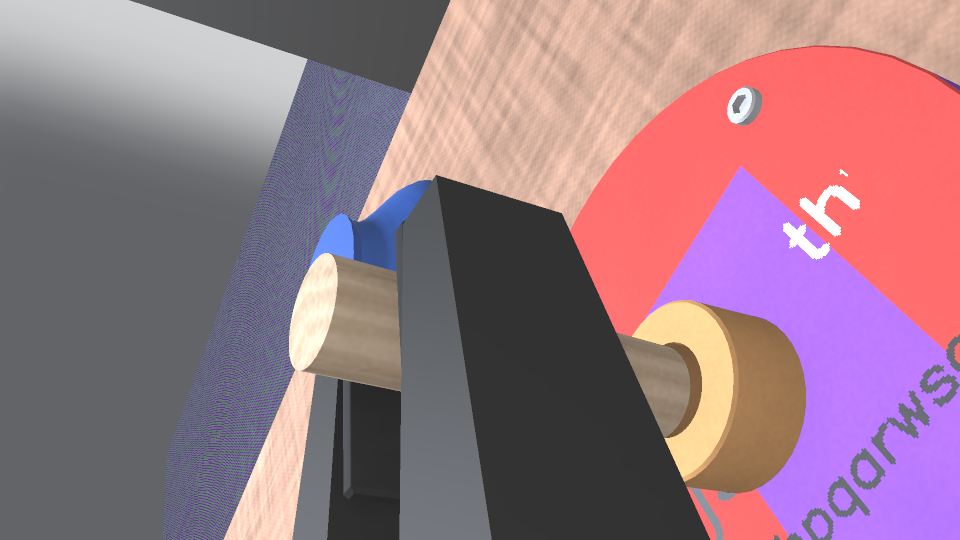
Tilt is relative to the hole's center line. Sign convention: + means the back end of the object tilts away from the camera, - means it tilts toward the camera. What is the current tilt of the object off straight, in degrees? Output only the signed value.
-3

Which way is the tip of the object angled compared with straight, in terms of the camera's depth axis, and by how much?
Away from the camera, 3°

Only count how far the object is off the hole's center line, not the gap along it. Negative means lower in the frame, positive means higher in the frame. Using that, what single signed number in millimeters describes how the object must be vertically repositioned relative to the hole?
+0.7 mm

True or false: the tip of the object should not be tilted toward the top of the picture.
False

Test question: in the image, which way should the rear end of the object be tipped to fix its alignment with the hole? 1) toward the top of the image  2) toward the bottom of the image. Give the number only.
2

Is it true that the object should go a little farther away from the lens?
Yes
